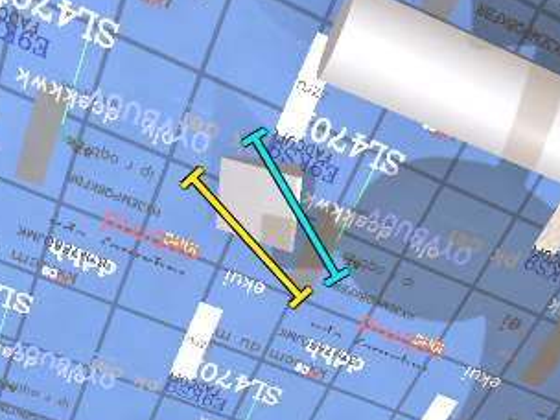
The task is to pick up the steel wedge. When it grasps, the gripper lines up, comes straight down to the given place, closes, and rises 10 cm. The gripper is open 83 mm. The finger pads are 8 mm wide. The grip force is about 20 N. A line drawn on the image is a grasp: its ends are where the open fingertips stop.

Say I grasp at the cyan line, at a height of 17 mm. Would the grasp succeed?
No
